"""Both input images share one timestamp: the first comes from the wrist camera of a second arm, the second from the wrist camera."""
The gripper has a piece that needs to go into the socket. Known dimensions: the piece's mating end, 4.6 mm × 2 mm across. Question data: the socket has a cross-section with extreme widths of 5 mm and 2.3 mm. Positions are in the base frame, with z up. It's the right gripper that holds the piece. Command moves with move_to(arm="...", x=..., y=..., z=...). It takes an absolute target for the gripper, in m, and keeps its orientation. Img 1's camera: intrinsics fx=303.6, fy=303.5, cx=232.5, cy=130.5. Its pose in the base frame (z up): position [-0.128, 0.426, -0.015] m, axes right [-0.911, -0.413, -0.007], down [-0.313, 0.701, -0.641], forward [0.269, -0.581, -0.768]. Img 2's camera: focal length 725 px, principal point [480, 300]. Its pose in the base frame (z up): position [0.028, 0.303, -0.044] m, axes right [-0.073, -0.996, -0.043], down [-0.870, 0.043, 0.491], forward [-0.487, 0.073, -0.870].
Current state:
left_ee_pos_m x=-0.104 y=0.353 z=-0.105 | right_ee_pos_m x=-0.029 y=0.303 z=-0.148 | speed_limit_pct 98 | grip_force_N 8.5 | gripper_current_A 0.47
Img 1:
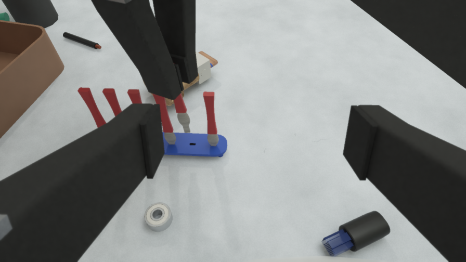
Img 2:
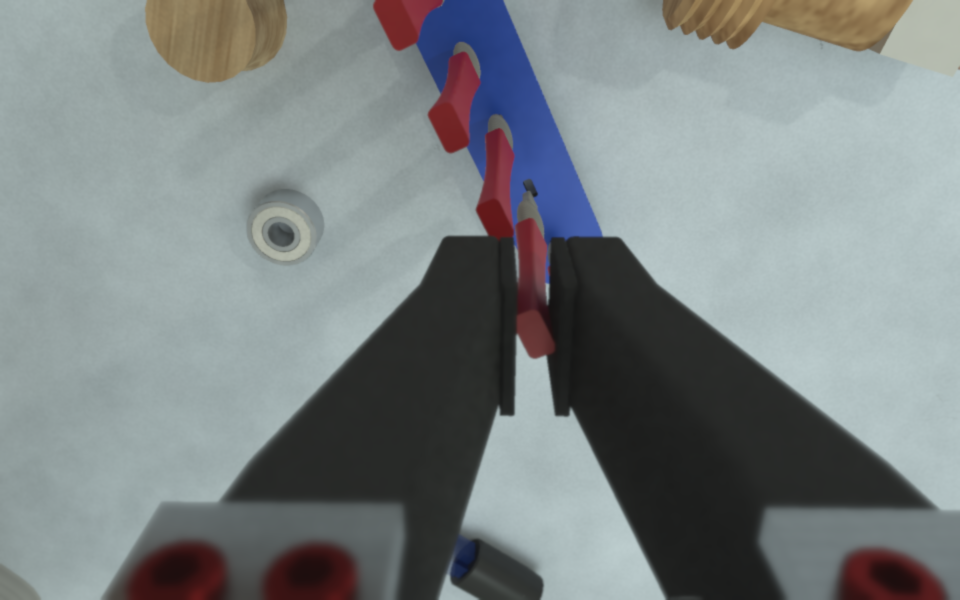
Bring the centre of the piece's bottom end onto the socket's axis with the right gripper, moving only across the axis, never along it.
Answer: move_to(arm="right", x=-0.032, y=0.303, z=-0.148)

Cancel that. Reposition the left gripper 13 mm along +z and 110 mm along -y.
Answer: move_to(arm="left", x=-0.104, y=0.243, z=-0.092)
